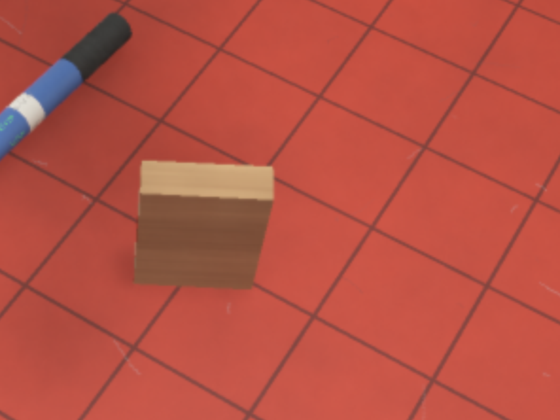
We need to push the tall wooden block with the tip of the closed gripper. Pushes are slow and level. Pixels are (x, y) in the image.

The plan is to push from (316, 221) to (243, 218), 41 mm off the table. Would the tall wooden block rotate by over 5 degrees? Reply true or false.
false
